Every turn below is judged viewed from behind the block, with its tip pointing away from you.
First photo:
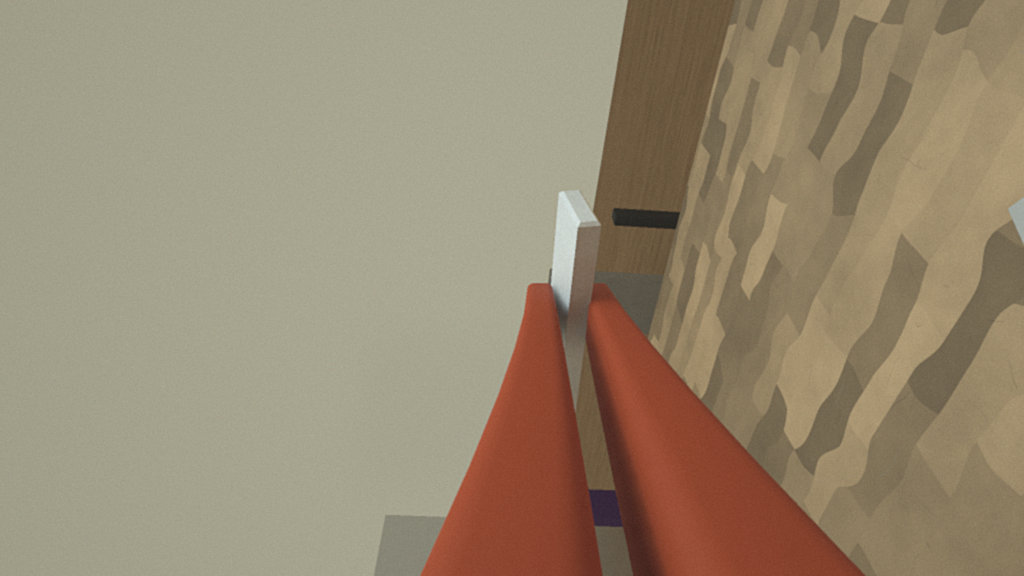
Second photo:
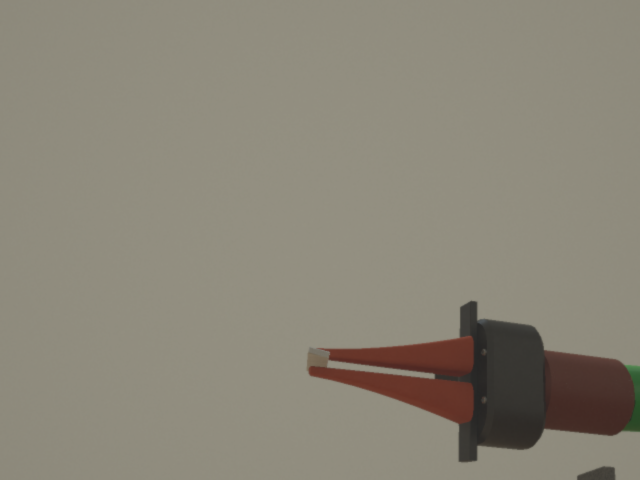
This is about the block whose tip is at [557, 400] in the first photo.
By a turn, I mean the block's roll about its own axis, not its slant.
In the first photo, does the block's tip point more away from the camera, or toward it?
away
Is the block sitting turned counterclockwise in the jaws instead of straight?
yes
